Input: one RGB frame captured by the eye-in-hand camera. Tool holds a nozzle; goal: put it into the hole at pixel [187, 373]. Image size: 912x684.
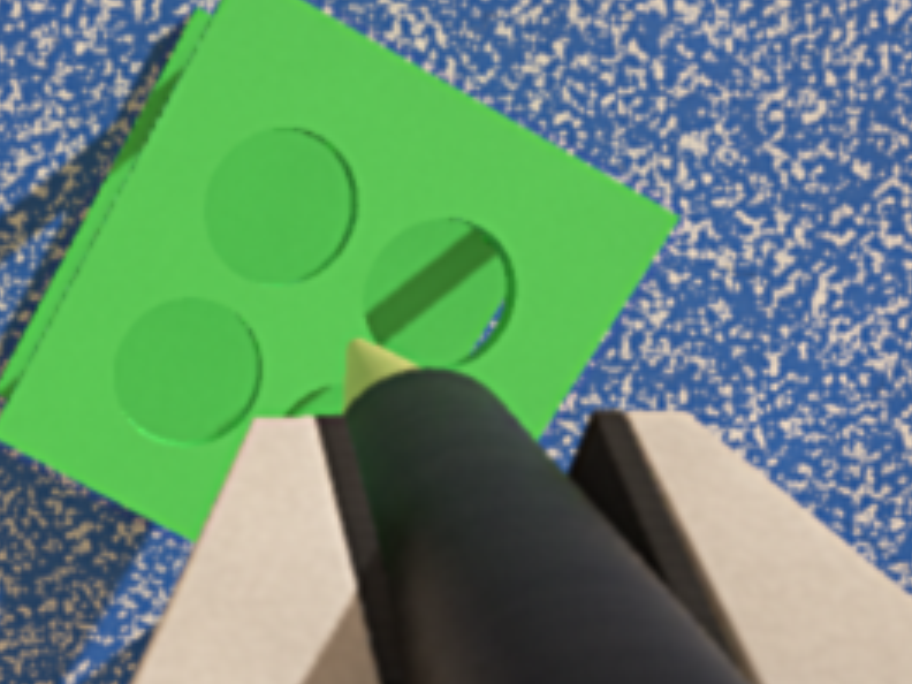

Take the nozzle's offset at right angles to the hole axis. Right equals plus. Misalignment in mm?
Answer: 15 mm
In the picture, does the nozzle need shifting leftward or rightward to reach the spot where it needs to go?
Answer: It needs shifting leftward.
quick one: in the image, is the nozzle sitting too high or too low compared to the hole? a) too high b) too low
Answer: a
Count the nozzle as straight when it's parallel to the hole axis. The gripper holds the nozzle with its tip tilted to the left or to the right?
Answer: The tip is tilted to the right.
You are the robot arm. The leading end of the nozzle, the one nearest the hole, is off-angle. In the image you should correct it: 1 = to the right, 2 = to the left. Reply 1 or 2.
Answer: 2
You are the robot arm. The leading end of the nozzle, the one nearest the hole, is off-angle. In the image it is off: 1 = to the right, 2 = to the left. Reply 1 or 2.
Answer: 1
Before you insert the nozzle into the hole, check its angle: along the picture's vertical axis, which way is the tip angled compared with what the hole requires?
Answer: Up
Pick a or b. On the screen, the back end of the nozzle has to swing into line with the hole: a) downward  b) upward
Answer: b
